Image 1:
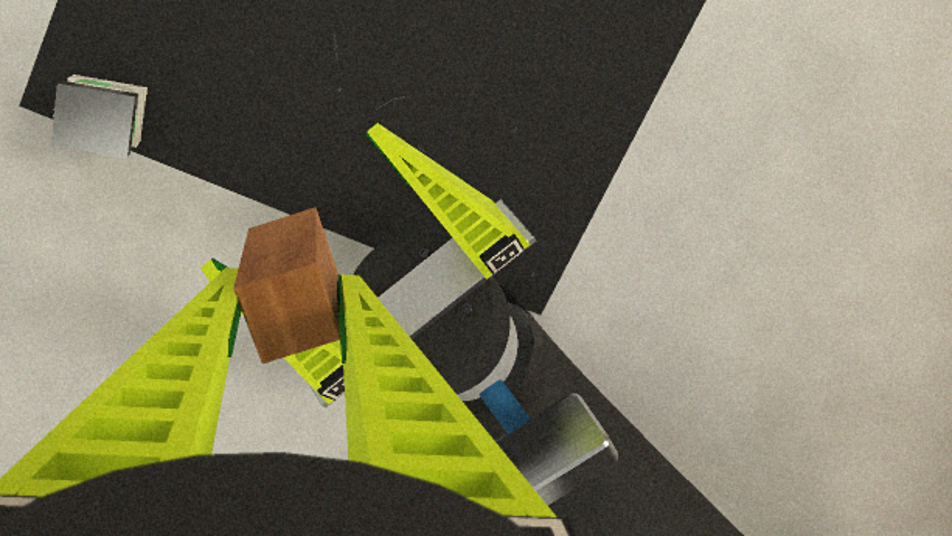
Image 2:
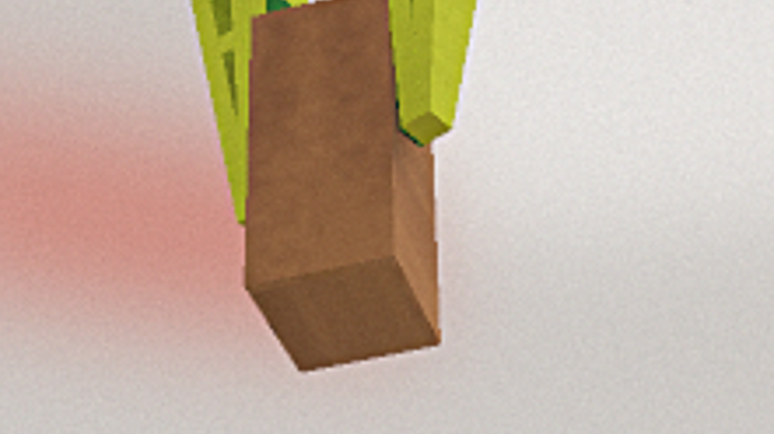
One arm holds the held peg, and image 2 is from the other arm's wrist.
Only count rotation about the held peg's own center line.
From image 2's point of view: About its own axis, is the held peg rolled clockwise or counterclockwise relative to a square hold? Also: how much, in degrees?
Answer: 22 degrees clockwise
